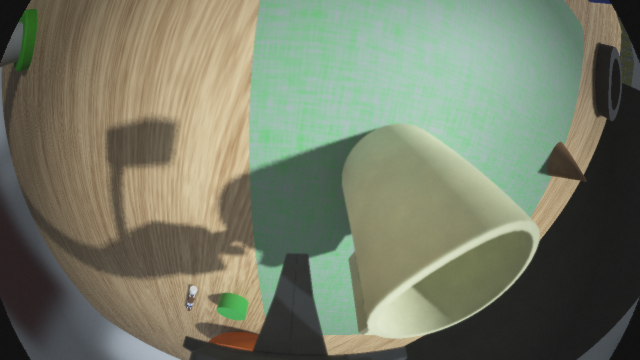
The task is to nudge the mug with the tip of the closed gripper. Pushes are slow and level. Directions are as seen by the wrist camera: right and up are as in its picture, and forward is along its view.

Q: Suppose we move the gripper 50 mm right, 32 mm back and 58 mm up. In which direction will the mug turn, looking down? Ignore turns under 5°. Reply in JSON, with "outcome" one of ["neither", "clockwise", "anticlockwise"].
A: {"outcome": "clockwise"}

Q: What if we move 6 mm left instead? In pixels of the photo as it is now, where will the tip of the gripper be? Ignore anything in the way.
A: [288, 255]

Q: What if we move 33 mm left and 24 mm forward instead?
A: [254, 242]

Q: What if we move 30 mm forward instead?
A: [301, 241]

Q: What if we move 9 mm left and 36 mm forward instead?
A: [291, 238]

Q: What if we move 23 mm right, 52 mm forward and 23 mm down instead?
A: [332, 260]

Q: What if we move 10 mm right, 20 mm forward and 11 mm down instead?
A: [315, 261]

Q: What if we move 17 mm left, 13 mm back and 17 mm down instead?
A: [266, 290]
